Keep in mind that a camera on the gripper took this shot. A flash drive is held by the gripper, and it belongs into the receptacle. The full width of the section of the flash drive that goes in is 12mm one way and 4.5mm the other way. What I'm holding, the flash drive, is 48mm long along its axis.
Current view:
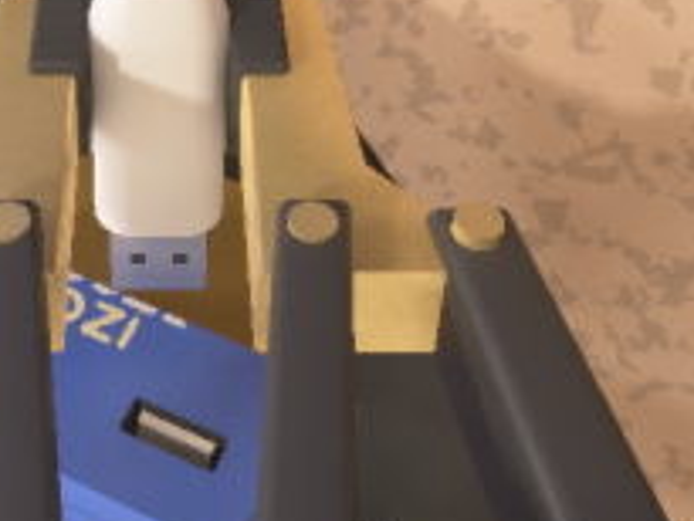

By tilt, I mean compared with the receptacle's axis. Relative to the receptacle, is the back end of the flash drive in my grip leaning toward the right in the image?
No

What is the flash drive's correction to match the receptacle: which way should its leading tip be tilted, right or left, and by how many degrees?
Left, 3.6 degrees

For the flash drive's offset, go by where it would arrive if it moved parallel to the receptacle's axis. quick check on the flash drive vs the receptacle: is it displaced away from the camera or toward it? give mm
away from the camera, 16.6 mm

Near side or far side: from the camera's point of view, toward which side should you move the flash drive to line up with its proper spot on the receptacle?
Near side

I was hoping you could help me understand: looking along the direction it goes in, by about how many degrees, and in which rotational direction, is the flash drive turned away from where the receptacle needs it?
25.1° counterclockwise

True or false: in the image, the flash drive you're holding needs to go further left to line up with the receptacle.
False

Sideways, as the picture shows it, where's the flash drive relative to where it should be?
Too far left

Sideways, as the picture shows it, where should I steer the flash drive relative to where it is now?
Further right

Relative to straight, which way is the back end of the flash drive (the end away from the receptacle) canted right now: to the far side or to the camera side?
Far side

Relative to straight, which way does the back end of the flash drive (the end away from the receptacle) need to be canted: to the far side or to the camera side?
Camera side

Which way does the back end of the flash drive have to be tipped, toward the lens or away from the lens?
Toward the lens
